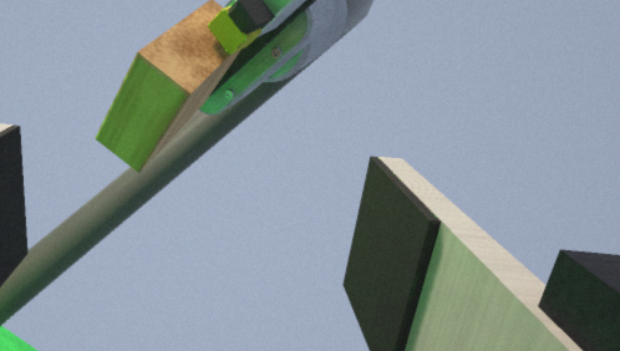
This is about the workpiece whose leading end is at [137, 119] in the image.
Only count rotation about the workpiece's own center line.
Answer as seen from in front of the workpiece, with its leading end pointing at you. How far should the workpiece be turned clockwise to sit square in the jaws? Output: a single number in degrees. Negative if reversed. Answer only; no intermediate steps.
11
